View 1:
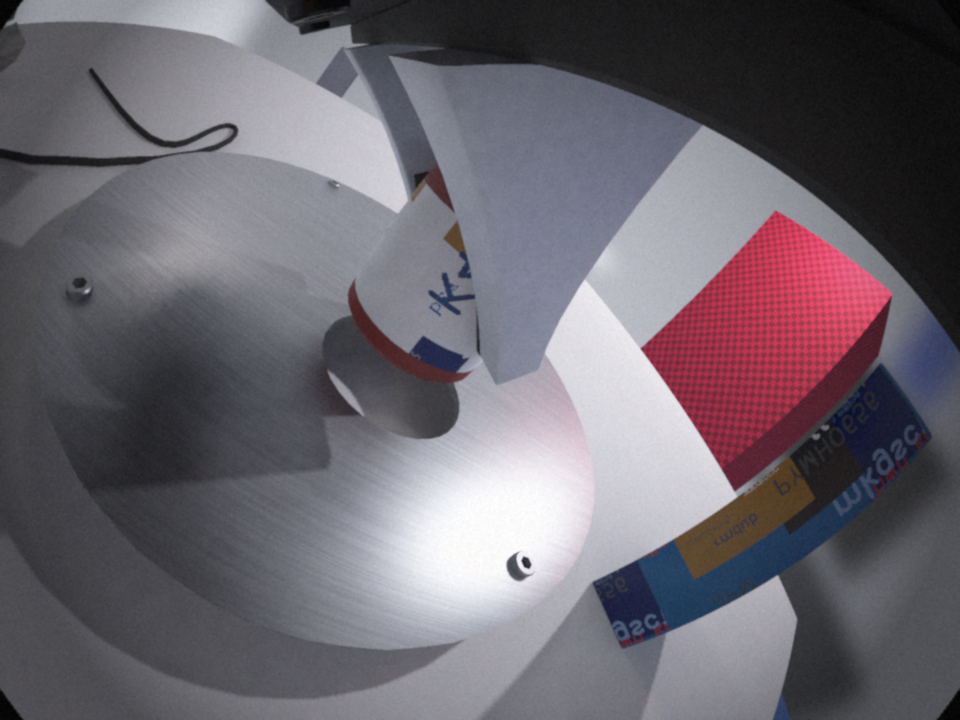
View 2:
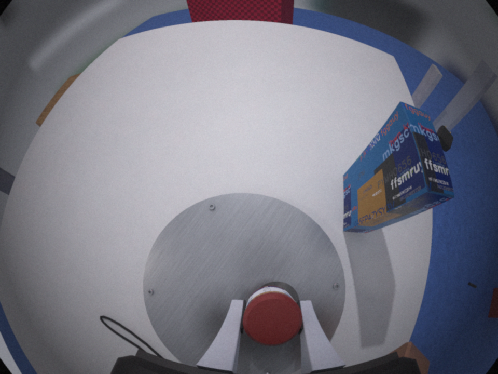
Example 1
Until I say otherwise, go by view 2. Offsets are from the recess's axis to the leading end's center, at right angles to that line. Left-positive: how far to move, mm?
-4.3 mm
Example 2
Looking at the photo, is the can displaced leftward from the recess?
Yes
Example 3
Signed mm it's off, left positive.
4.3 mm
